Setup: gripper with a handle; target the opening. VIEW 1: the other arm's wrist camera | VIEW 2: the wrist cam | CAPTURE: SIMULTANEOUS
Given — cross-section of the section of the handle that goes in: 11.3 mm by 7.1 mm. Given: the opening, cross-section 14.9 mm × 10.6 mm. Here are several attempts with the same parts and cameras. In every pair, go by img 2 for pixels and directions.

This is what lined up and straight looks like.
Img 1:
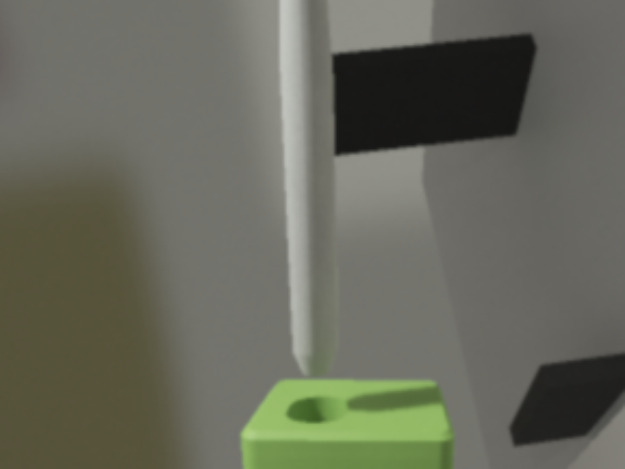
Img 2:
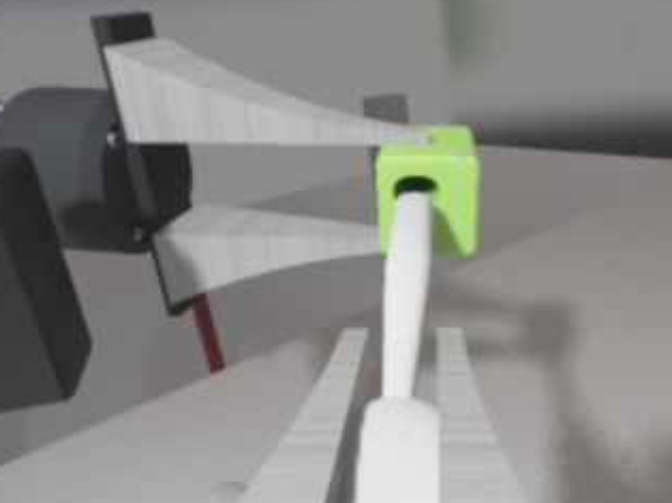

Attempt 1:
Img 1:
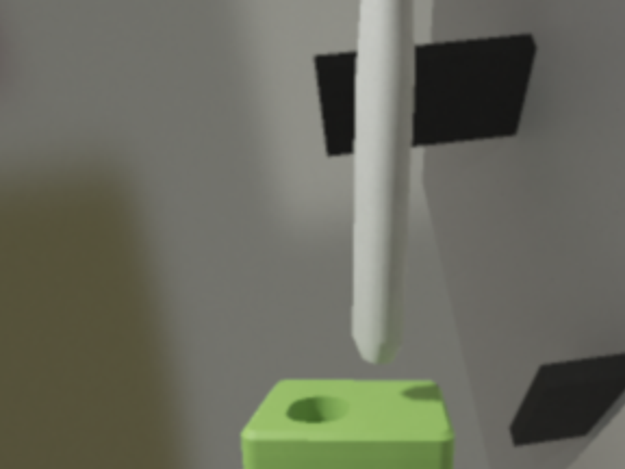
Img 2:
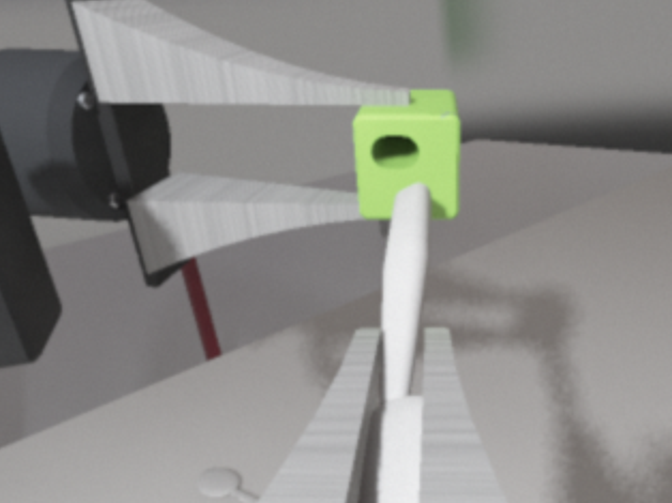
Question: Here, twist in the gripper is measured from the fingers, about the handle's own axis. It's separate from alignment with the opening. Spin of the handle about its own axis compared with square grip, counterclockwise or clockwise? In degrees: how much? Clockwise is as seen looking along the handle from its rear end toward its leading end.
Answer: 28° counterclockwise
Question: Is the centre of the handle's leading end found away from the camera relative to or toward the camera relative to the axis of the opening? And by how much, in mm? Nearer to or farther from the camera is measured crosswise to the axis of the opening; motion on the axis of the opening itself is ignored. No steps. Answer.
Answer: 9.0 mm away
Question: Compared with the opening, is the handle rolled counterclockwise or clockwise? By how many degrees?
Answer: 28° counterclockwise
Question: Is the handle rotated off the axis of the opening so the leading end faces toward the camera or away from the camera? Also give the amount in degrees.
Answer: 1° toward
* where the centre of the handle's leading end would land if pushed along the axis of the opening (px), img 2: (414, 183)

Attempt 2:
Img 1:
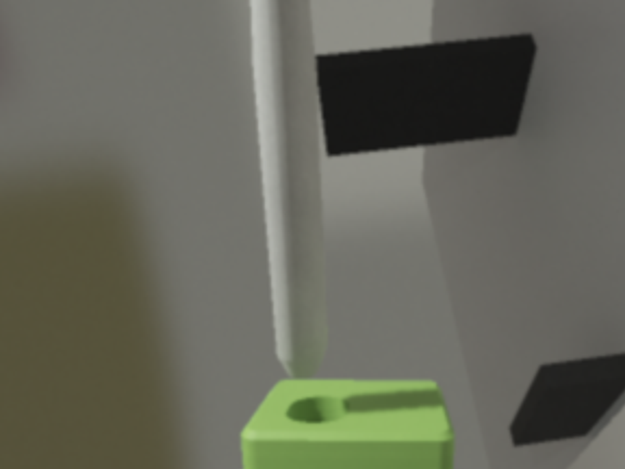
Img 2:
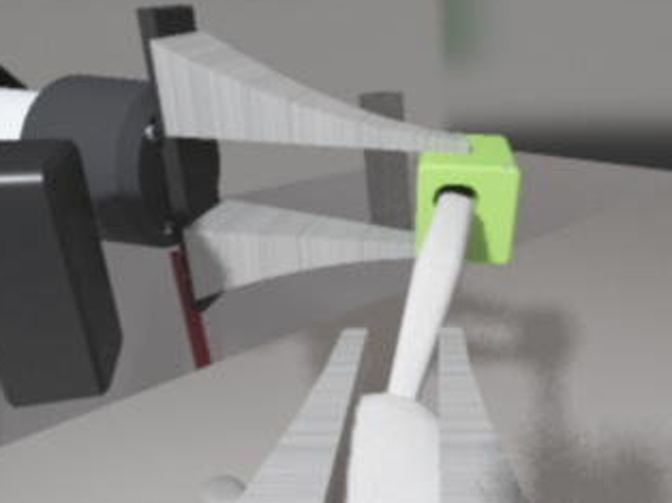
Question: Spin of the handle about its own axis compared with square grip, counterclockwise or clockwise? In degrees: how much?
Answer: 12° clockwise
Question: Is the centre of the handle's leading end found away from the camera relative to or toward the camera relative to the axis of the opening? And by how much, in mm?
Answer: 2.1 mm toward
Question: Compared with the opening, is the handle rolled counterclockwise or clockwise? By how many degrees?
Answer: 10° clockwise
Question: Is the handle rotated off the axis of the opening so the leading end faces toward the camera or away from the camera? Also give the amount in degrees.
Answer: 1° away
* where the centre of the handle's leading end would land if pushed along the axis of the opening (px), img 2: (456, 193)

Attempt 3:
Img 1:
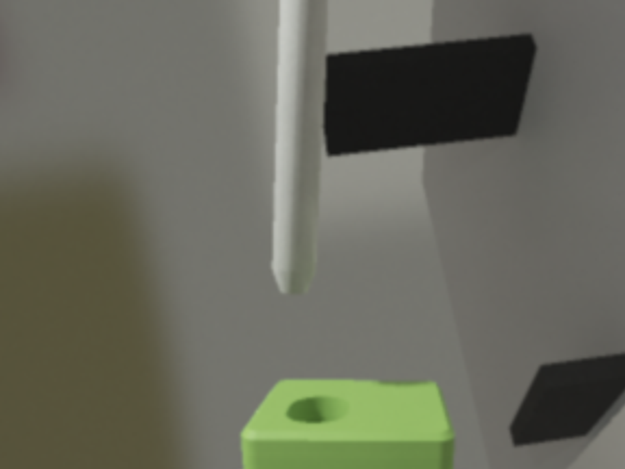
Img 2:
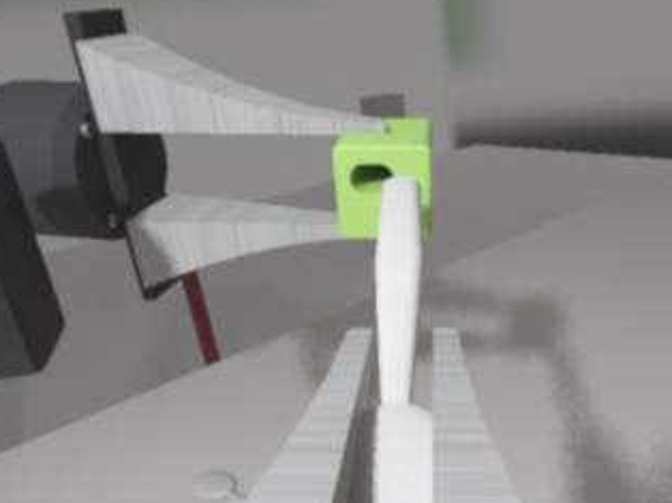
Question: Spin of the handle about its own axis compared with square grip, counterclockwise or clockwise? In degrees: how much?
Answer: 0°
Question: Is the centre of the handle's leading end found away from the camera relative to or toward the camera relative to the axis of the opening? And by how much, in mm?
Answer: 7.9 mm toward
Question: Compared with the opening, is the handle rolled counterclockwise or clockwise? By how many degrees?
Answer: 0°
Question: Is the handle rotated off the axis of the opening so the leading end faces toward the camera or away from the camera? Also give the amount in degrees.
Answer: 4° toward
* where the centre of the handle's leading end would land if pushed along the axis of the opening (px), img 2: (405, 163)

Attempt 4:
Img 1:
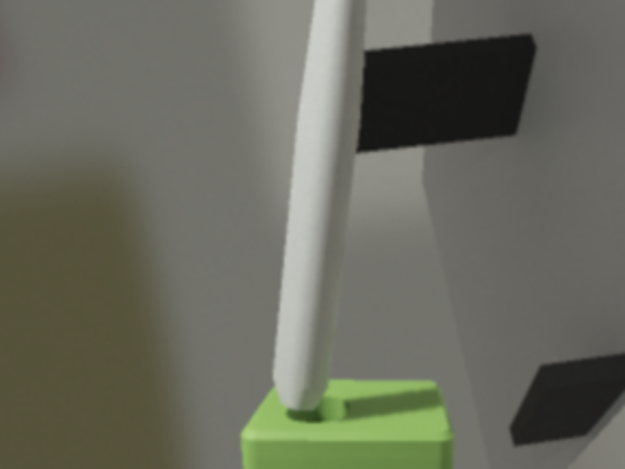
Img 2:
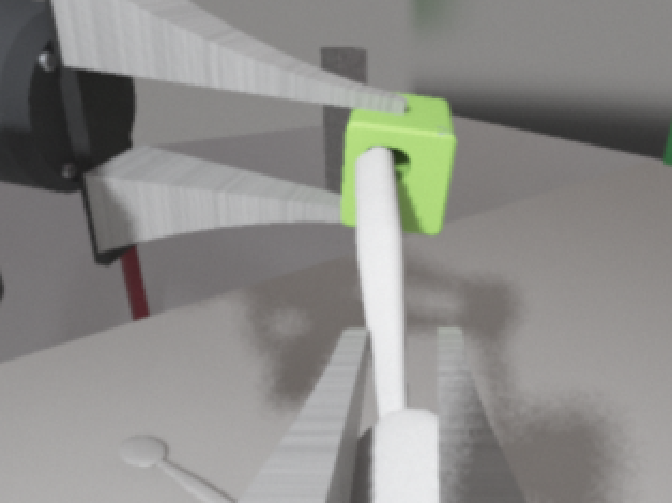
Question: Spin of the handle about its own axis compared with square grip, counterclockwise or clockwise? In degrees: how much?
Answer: 28° counterclockwise
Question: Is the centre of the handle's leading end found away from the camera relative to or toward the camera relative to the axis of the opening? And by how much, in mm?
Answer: 2.8 mm toward
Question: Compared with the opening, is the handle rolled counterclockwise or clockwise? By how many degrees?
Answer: 36° counterclockwise
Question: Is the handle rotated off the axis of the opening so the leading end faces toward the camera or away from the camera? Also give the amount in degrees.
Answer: 7° toward
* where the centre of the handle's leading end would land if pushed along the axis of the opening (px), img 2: (373, 152)
